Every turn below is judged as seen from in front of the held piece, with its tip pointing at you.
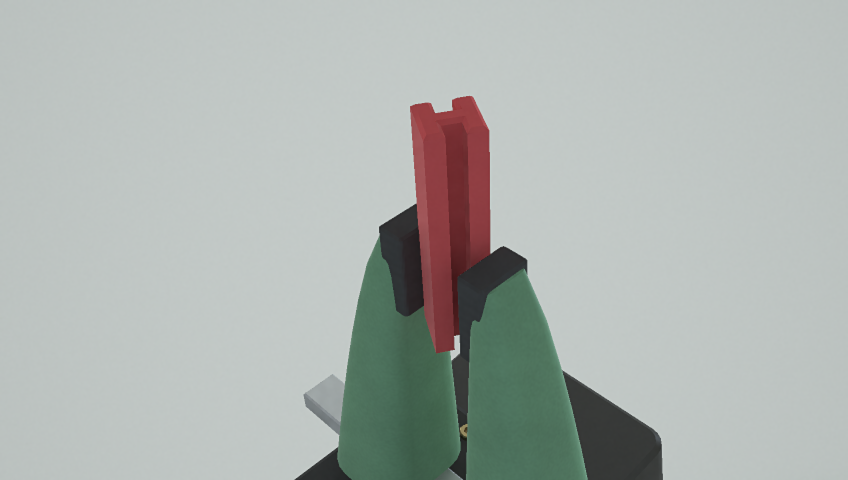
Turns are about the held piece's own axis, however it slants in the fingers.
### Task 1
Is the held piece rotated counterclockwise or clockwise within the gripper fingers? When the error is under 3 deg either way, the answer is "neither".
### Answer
Clockwise

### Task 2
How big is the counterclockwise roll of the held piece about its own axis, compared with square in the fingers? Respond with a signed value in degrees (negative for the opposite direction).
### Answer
-31.8
